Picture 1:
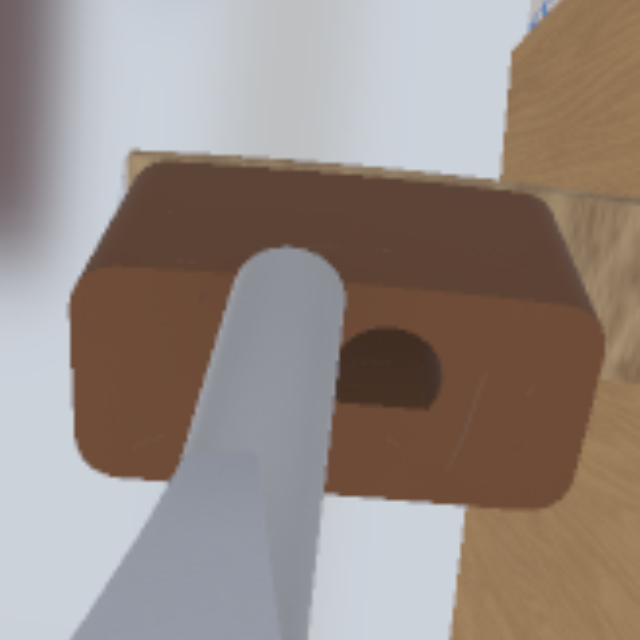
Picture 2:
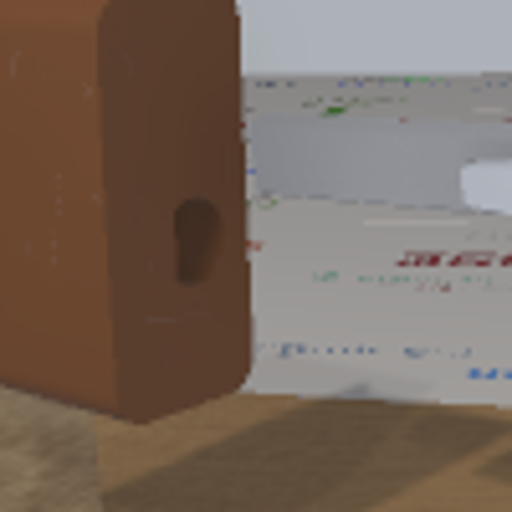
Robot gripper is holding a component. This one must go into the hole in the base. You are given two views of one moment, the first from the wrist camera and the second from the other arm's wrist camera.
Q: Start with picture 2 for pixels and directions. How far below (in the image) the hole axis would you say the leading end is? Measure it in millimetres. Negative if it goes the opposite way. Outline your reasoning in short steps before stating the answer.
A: Leading end at (268, 153), hole at (194, 241)
Gap along the axis ≈ 6.5 mm
Pushed straight in, it lands at (244, 151)
Its miss has a component of 96.3 px toward the top of the picture
Scale that way ≈ 5.16 px/mm
Offset = 96.3 / 5.16 = 18.7 mm
Answer: -18.7
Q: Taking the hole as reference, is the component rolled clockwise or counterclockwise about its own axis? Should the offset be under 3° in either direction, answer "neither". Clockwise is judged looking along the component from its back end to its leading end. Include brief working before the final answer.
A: Across its leading end, its midline runs from (263, 114) to (274, 193)
Matched to the hole, that would run from (266, 113) to (271, 193)
So it's rolled about 5° counterclockwise
Answer: counterclockwise
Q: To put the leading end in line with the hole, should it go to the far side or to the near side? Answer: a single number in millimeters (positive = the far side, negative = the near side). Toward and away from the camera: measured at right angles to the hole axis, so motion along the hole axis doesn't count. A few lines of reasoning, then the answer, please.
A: Picture 2: leading end at (268, 153), hole at (194, 241)
Picture 1: leading end at (288, 297), hole at (386, 377)
Let g be the gap along the axis, d the offset away from picture 2's camera, and s the offset downward in picture 2
s ≈ -18.7 mm
In picture 2 it looks 11.6 mm out along the axis: 0.72 g + 0.69 d + 0.03 s = 11.6
In picture 1 it looks -11.8 mm out along the axis: 0.49 g - 0.81 d + 0.34 s = -11.8
Solving: g = 6.6 mm, d = 10.7 mm
Answer: -10.7
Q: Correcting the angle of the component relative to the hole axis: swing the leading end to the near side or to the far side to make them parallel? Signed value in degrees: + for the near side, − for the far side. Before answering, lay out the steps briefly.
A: If it were straight, the component would be seen about 48° from end-on
It's seen about 45° from end-on
Its back end leans 48 - 45 = 3° to the near side, so its leading end points to the far side
Answer: 3
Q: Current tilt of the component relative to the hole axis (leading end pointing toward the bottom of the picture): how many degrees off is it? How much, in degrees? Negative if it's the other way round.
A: 1
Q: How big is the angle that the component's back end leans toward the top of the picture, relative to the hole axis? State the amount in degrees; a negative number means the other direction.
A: 1
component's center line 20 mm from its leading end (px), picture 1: (273, 371)
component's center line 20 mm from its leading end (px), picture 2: (345, 159)
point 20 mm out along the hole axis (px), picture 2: (272, 254)
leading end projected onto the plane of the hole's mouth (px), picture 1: (291, 279)
